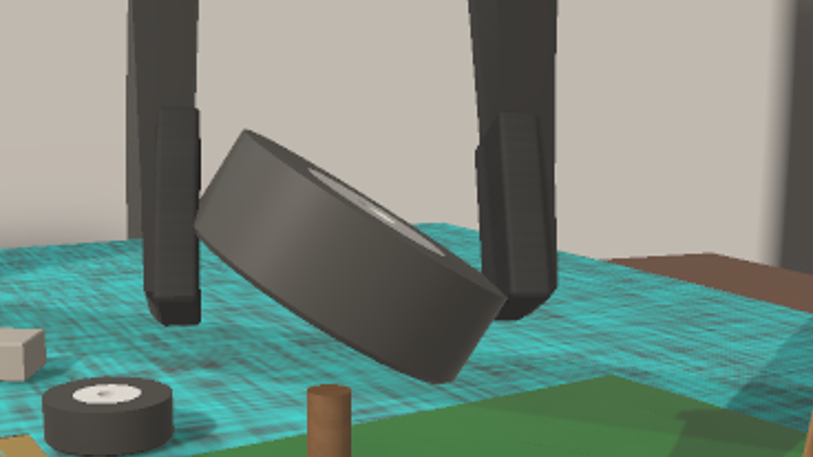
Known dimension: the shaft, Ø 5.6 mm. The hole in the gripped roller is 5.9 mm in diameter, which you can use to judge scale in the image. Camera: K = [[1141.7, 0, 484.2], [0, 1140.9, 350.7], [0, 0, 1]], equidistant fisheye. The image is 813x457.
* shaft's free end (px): [329, 390]
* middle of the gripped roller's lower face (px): [320, 300]
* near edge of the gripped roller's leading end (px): [321, 332]
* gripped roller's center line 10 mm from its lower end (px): [361, 235]
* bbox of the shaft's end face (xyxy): [307, 384, 351, 396]
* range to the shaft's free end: 14.5 cm
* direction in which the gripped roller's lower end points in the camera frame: [-0.55, 0.83, 0.11]
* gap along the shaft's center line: 10.3 mm
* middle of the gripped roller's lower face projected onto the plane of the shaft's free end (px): [320, 377]
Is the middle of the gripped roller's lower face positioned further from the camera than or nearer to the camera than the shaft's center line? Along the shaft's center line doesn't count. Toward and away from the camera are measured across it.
further
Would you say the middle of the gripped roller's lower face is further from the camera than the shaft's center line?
yes
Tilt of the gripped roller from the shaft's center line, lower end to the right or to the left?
left
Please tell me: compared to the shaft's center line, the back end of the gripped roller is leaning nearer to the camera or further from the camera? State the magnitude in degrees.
further, 1.2 degrees
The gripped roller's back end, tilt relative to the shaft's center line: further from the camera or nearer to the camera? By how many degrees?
further, 1.2 degrees
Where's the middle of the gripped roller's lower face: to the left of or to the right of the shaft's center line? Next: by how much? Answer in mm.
left, 1.2 mm
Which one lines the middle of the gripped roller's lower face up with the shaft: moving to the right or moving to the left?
right
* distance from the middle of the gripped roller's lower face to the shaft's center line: 6.4 mm
